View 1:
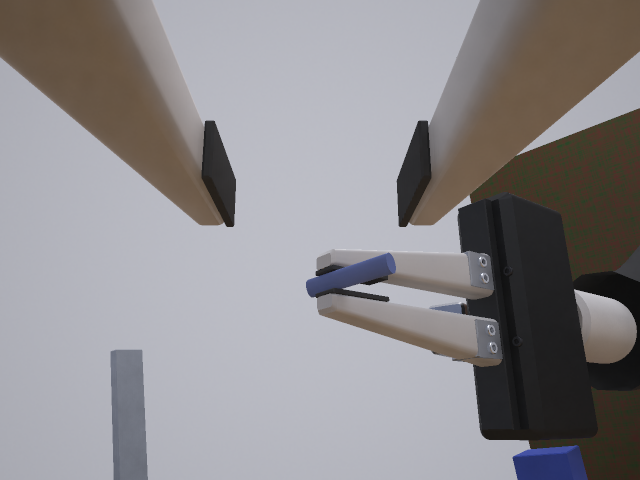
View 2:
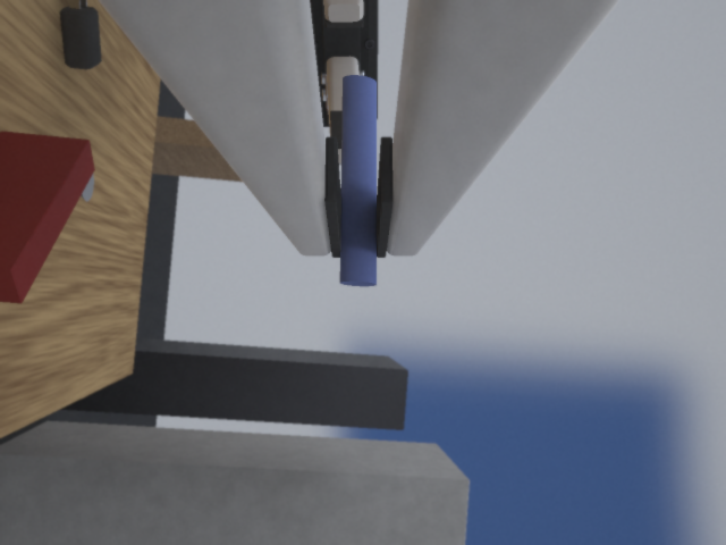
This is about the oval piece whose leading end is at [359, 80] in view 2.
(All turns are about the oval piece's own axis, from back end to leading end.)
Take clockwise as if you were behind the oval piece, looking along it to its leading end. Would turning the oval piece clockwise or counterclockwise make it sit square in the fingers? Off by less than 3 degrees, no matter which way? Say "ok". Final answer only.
counterclockwise
